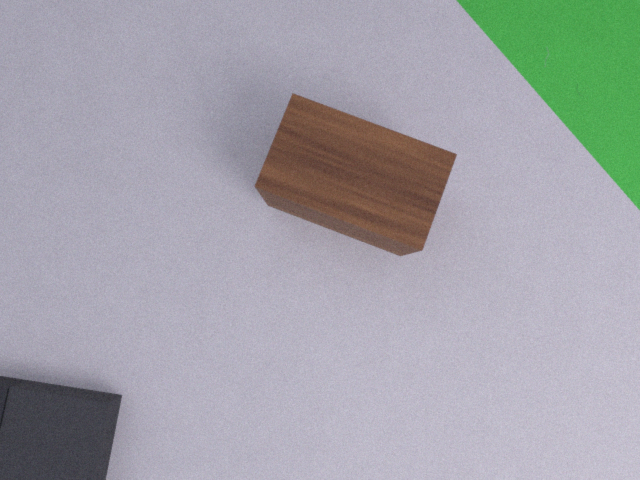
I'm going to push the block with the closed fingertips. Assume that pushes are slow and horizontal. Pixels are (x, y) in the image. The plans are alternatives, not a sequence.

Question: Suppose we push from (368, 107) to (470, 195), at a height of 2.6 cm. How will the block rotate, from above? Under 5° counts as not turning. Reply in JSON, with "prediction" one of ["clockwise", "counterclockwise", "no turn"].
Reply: {"prediction": "clockwise"}

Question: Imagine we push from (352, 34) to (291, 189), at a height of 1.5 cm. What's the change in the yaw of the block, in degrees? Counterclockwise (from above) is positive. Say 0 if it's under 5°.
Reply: 50

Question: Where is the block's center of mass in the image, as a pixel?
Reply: (351, 182)

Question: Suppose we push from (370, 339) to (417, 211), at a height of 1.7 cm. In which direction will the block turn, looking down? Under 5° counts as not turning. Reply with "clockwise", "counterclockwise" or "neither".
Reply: counterclockwise

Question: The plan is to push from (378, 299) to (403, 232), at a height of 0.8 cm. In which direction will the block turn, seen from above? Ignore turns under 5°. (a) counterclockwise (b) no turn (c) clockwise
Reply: a

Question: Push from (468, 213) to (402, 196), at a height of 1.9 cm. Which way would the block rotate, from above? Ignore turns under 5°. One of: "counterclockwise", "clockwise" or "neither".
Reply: neither

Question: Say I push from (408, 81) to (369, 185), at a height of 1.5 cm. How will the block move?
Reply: It slides, and turns clockwise by about 25° (seen from above).

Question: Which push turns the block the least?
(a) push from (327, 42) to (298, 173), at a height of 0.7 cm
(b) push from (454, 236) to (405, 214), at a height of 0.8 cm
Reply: (b)

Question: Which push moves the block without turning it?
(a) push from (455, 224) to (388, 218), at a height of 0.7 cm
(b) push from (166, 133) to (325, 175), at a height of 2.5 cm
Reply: (b)
